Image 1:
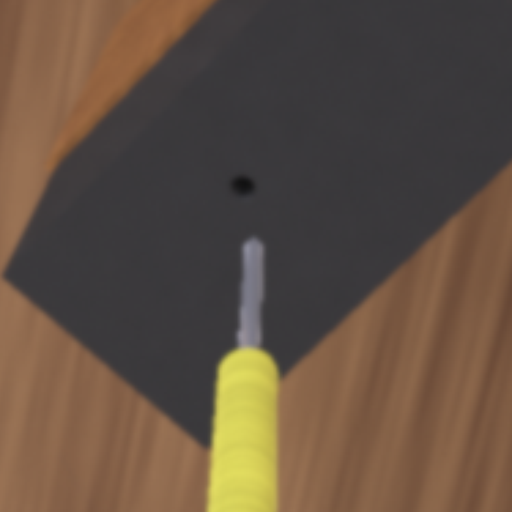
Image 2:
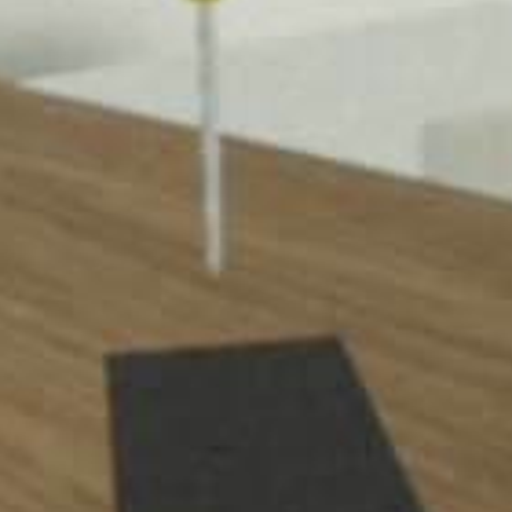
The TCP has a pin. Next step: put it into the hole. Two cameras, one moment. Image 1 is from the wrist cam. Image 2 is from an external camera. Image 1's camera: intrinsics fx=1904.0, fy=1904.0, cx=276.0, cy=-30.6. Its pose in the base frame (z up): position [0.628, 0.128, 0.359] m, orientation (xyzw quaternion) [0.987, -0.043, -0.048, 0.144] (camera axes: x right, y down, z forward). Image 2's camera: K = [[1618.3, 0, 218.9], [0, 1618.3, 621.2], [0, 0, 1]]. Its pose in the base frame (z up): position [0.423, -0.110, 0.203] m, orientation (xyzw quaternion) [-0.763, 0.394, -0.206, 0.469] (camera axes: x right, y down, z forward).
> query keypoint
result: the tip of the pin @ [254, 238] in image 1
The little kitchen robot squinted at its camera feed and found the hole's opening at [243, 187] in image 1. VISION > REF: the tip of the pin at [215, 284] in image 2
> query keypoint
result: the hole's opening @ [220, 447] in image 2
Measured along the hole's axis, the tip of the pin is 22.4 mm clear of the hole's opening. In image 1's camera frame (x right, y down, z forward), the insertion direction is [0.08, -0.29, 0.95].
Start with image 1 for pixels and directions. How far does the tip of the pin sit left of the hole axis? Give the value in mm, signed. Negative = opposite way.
-3.0

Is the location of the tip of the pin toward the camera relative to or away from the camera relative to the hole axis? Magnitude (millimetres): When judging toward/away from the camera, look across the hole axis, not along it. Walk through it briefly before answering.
Image 1: tip at [254, 238], hole at [243, 187]
Image 2: tip at [215, 284], hole at [220, 447]
Let g be the gap along the axis, d the offset away from image 1's camera, and s the offset to the right in image 1
s ≈ 3.0 mm
In image 1 it looks 5.9 mm out along the axis: 0.41 g + 0.91 d - 0.01 s = 5.9
In image 2 it looks 22.5 mm out along the axis: 0.93 g - 0.32 d + 0.21 s = 22.5
Solving: g = 22.3 mm, d = -3.5 mm
Answer: 3.5 mm toward

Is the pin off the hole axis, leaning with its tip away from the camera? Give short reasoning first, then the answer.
If it were straight, the pin would be seen about 25° from end-on
It's seen about 22° from end-on
Its back end leans 25 - 22 = 3° toward the camera, so its tip points away from the camera
Answer: Yes

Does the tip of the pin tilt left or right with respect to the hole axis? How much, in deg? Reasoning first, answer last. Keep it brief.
Tip at [254, 238]
50 mm back along its center line: [245, 425]
If it were straight, that would be at [208, 443]
The difference has a component of 31.9 px right
At about 9.72 px/mm, that's 31.9 / 9.72 = 3.3 mm
Its back end leans asin(3.3 / 50) = 4° that way, so its tip points left
Answer: 4 degrees left
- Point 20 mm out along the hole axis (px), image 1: [228, 249]
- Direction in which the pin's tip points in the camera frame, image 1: [0.01, -0.25, 0.97]
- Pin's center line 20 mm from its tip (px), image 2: [210, 135]
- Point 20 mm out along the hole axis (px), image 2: [213, 311]
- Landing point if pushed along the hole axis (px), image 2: [223, 434]
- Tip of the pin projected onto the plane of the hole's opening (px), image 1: [269, 169]
